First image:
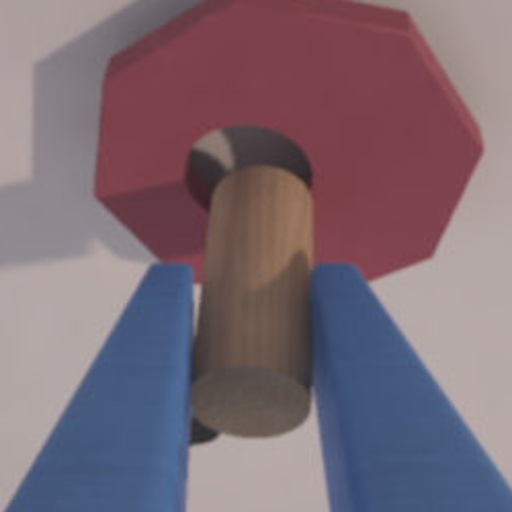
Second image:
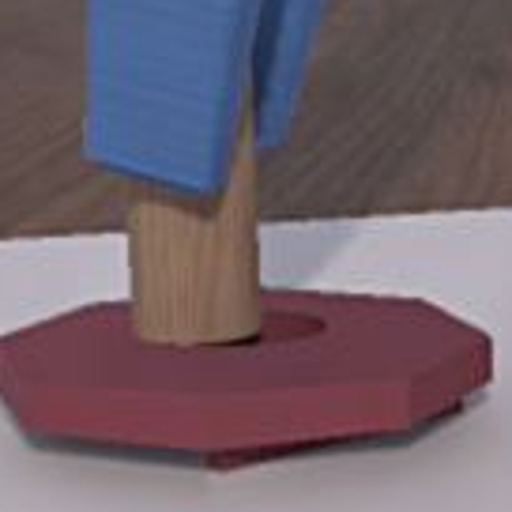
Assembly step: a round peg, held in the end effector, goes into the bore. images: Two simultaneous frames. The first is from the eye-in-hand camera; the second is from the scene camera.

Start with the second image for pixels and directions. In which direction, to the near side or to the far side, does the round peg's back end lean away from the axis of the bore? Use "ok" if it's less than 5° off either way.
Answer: ok

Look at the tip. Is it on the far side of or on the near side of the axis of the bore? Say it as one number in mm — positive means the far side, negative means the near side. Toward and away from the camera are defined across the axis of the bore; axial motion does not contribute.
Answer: 0

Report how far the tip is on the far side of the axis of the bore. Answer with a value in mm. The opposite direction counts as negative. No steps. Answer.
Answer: 0
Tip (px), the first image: (261, 204)
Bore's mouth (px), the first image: (247, 177)
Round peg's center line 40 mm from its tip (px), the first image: (250, 391)
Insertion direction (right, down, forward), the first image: [0.09, -0.67, 0.73]
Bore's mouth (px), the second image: (245, 327)
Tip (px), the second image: (197, 328)
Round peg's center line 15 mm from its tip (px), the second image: (191, 219)
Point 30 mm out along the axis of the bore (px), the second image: (236, 105)
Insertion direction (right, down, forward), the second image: [0.03, 0.94, 0.33]
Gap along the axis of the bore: 0 mm
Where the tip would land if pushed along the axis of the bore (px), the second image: (197, 330)
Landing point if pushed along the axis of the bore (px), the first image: (261, 203)

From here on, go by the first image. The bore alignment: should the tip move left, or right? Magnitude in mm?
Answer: Left, 3 mm
